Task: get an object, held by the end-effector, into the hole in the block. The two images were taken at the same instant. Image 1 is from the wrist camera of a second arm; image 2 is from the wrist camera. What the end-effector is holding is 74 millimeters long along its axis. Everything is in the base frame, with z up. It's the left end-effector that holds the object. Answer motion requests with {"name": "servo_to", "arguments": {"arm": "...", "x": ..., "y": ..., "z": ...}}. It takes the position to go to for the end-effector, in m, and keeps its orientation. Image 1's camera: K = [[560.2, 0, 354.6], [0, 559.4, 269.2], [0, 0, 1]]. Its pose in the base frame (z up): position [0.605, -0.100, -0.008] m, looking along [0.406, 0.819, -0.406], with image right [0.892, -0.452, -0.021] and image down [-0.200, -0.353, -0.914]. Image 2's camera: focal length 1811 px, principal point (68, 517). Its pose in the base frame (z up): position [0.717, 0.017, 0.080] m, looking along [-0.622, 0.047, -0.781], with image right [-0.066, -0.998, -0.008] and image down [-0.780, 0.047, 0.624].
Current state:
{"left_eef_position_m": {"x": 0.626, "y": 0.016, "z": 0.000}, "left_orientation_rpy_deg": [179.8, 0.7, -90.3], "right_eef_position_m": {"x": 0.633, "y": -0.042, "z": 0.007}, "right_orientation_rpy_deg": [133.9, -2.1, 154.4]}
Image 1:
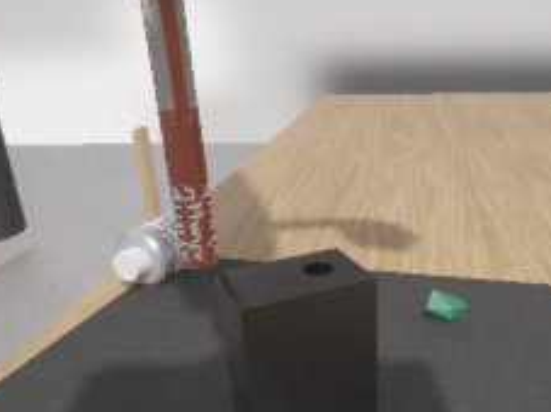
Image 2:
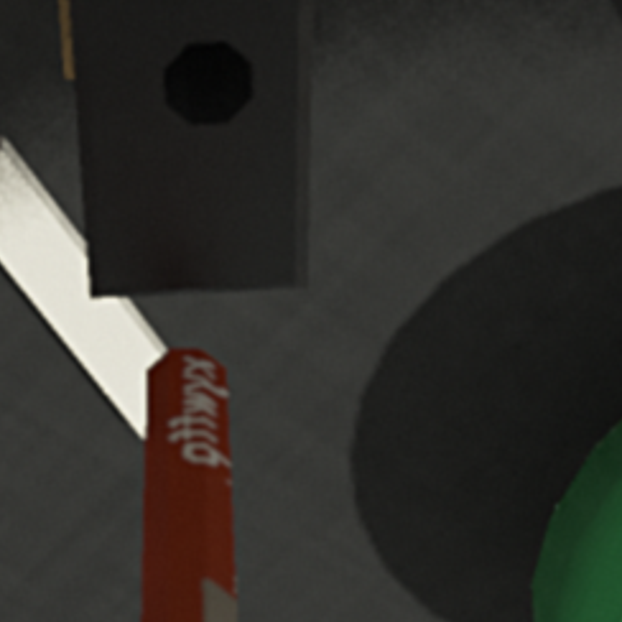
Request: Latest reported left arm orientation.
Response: [179.8, 0.7, -90.3]
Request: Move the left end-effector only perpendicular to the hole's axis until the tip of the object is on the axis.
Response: {"name": "servo_to", "arguments": {"arm": "left", "x": 0.652, "y": 0.013, "z": 0.000}}
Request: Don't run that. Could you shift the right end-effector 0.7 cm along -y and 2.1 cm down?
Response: {"name": "servo_to", "arguments": {"arm": "right", "x": 0.633, "y": -0.049, "z": -0.014}}
